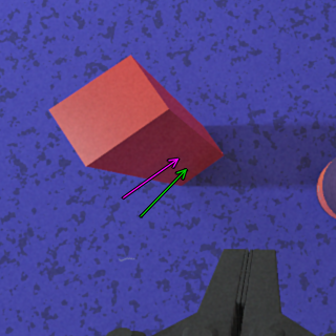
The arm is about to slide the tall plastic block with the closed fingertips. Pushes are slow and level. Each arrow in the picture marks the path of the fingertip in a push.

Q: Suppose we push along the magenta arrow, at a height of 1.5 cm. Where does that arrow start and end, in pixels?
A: From (123, 197) to (177, 159)

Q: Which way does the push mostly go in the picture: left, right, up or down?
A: right

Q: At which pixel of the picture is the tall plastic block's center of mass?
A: (163, 139)

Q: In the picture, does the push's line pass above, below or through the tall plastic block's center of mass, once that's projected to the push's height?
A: Through it

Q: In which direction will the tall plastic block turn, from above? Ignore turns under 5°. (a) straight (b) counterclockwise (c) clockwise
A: a
